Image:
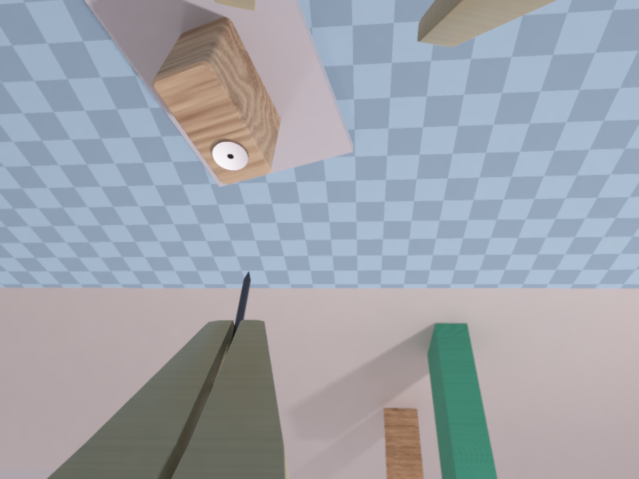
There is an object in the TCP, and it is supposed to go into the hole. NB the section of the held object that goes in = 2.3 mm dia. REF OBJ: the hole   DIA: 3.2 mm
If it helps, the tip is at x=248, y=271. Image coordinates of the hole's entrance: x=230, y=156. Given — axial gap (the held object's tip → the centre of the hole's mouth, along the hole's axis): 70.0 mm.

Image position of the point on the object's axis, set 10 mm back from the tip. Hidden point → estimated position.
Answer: x=243, y=297
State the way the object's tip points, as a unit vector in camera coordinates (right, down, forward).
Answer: [0.03, -0.72, 0.70]
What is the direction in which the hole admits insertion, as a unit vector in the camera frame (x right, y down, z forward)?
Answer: [0.06, -0.76, 0.65]
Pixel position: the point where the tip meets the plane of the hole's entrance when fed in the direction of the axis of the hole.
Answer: x=276, y=137
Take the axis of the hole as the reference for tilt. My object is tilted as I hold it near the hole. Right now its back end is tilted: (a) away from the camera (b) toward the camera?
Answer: b
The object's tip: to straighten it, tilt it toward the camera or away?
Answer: Toward, by 4°.
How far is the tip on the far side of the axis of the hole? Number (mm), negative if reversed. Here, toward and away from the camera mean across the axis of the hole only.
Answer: -17.0
